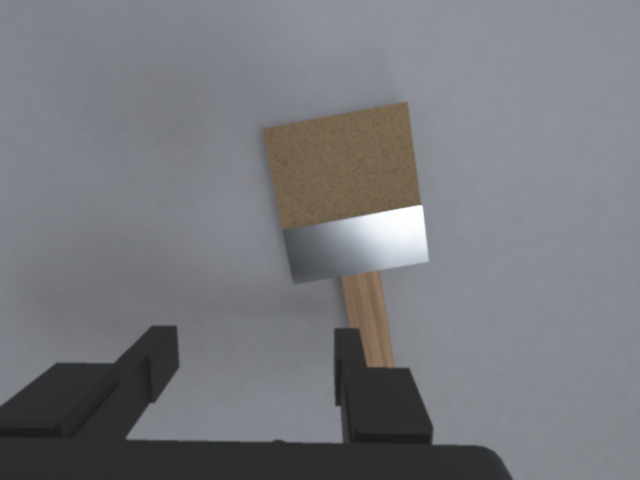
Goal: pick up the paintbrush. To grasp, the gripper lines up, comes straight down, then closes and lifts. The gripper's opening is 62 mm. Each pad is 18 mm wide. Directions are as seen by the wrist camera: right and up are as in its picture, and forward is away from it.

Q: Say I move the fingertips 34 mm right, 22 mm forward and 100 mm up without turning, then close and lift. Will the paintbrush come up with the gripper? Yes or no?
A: No

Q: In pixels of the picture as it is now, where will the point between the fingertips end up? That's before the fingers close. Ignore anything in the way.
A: (339, 113)
